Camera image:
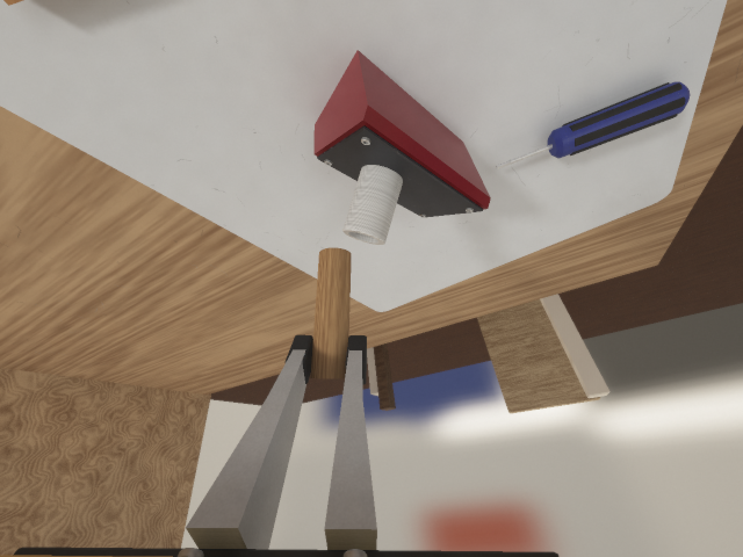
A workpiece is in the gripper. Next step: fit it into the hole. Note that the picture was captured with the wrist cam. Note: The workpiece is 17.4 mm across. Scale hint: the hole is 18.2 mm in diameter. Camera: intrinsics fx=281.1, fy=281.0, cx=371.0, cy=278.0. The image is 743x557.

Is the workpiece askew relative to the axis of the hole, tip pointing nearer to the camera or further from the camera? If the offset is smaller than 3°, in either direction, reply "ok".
further
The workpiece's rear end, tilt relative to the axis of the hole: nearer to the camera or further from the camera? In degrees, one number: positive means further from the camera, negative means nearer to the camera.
-17
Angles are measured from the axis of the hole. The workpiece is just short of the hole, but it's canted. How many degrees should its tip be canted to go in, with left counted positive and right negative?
-13°
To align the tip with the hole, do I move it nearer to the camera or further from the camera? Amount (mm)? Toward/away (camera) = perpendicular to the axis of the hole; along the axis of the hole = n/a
Unclear from this view: probably between 7.0 mm nearer and 7.0 mm further. I'd look again from closer, or from another side.
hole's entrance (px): [363, 237]
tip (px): [335, 254]
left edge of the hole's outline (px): [348, 233]
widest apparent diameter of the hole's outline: 32 px
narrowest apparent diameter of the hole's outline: 6 px
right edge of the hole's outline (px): [379, 242]
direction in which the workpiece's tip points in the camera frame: [0.01, -0.95, 0.31]
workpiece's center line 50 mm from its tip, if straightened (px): [308, 344]
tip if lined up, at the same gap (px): [356, 261]
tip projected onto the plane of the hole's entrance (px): [342, 229]
